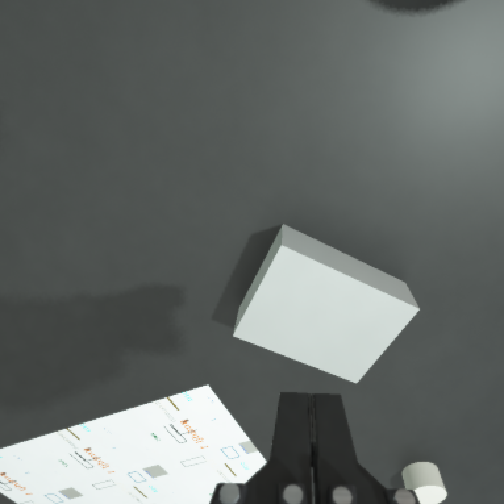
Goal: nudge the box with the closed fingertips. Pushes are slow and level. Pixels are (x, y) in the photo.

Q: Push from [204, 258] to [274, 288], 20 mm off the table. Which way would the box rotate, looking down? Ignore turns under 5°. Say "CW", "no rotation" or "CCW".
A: no rotation
